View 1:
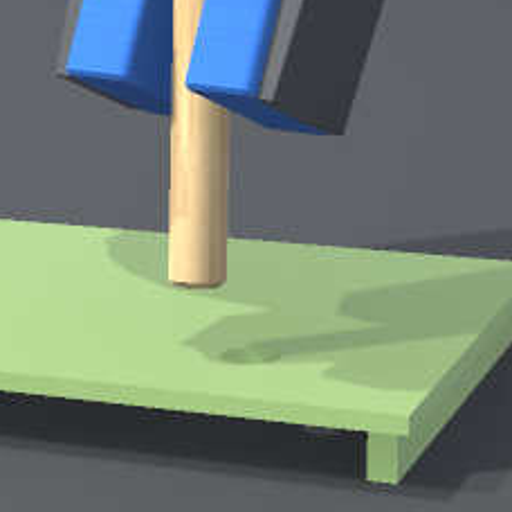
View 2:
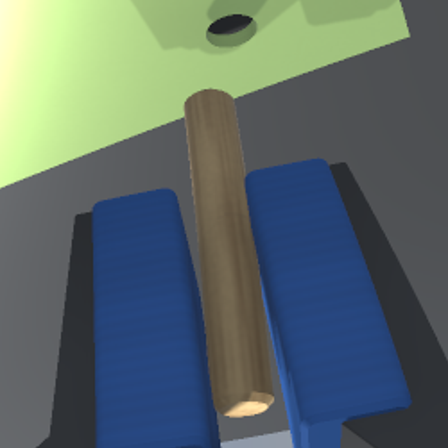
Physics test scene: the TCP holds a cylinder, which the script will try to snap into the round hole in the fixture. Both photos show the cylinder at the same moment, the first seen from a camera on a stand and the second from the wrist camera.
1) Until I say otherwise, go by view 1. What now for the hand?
Swing the cylinder's back end 9° towards the camera, pivoting on its tip. Shift the cylinder 0.55 cm right. Then guide it straight in.
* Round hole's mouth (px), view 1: (250, 355)
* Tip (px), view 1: (197, 286)
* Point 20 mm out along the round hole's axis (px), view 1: (250, 168)
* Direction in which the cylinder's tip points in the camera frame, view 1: [-0.01, 1.00, 0.05]
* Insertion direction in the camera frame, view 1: [0.02, 0.98, 0.20]
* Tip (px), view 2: (208, 101)
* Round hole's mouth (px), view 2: (231, 31)
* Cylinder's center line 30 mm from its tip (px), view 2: (236, 335)
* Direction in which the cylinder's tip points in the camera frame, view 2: [0.00, -0.88, 0.47]
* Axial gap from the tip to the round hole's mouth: 0.74 cm
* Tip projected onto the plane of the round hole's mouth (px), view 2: (197, 53)
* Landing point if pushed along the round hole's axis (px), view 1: (197, 354)

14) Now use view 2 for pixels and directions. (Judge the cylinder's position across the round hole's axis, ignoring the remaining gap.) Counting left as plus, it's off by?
4.8 mm
